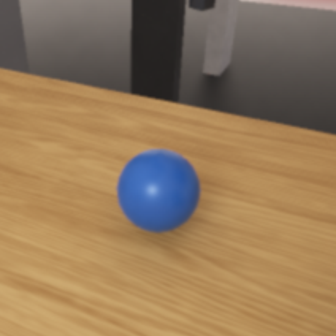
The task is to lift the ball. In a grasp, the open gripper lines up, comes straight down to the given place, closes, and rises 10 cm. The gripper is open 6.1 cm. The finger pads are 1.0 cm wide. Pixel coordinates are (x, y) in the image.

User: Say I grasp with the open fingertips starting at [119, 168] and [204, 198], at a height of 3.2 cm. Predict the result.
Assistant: It's held firmly, and lifts cleanly.
